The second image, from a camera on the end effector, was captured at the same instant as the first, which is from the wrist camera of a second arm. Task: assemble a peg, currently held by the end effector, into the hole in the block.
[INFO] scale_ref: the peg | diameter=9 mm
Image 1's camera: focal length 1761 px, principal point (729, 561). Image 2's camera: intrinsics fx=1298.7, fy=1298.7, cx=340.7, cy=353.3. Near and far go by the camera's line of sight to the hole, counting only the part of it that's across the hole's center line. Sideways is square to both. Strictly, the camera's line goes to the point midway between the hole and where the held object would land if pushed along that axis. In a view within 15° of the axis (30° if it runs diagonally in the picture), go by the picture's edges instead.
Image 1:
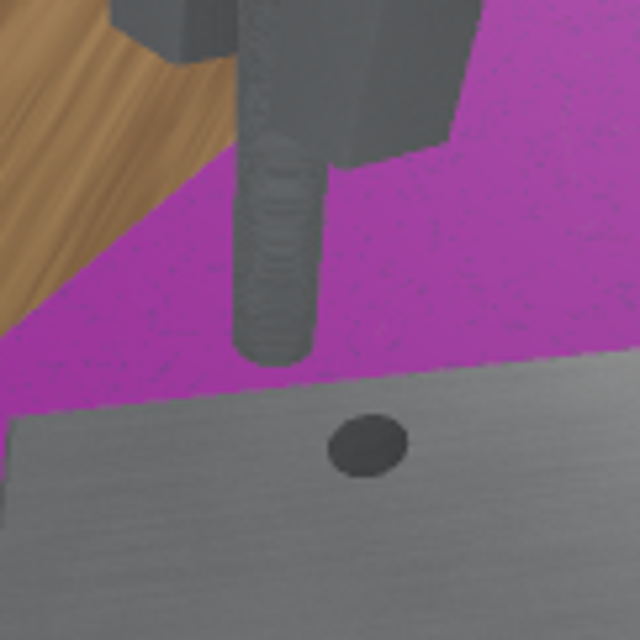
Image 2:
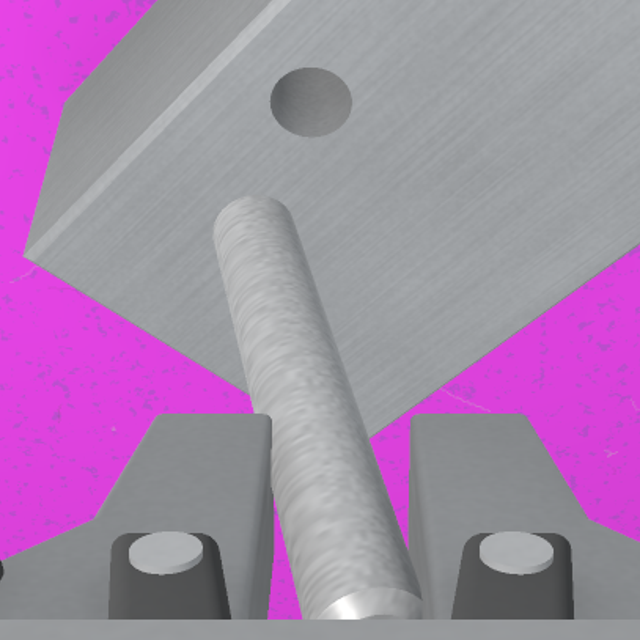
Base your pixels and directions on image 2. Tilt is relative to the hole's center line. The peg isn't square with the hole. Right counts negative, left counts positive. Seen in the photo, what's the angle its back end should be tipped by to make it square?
10°
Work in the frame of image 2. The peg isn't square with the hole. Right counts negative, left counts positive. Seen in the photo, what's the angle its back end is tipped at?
-10°
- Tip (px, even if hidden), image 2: (252, 226)
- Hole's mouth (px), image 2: (311, 103)
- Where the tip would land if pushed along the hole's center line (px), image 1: (306, 441)
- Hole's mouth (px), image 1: (368, 445)
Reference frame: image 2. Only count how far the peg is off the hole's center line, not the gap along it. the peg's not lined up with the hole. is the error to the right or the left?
to the left
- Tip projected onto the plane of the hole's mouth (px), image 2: (259, 132)
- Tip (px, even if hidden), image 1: (273, 344)
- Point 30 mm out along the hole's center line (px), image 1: (317, 274)
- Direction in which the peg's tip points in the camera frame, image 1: [-0.24, 0.54, 0.81]
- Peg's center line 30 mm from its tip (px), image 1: (282, 150)
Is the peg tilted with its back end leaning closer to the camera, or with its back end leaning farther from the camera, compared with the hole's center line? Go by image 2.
Closer
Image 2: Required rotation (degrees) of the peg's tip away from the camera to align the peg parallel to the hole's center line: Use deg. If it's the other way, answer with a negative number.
-10
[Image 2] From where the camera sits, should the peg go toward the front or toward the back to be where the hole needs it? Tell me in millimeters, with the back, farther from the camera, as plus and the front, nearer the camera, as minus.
-4.6 mm
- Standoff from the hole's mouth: 17.9 mm
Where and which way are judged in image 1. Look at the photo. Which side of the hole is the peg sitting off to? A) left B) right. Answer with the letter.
A
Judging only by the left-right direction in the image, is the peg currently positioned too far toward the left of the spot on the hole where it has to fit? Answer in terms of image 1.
Yes
